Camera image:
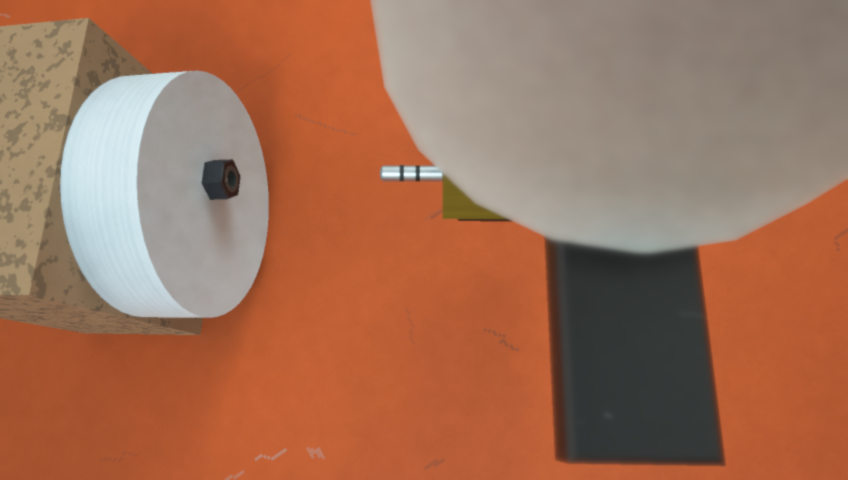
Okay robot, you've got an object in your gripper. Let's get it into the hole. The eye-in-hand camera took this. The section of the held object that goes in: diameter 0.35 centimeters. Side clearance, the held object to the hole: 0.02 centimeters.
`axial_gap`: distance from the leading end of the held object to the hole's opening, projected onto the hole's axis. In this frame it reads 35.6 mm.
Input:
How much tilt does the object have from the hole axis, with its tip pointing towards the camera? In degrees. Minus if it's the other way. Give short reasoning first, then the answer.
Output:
If it were straight, the object would be seen about 75° from end-on
It's seen about 84° from end-on
Its rear end leans 84 - 75 = 9° further from the camera, so its tip points nearer to the camera
Final answer: 9
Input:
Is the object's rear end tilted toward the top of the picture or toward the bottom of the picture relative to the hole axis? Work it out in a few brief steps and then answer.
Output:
Tip at [380, 173]
10 mm back along its center line: [426, 173]
If it were straight, that would be at [425, 171]
The difference has a component of 1.8 px toward the bottom of the picture
At about 4.61 px/mm, that's 1.8 / 4.61 = 0.4 mm
Its rear end leans asin(0.4 / 10) = 2° that way, so its tip points toward the top of the picture
Final answer: down
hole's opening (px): [231, 179]
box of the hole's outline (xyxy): [227, 170, 235, 187]
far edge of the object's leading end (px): [381, 173]
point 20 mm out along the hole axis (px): [313, 175]
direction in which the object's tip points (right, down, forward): [-1.00, -0.01, 0.03]
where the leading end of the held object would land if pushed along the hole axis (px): [231, 178]
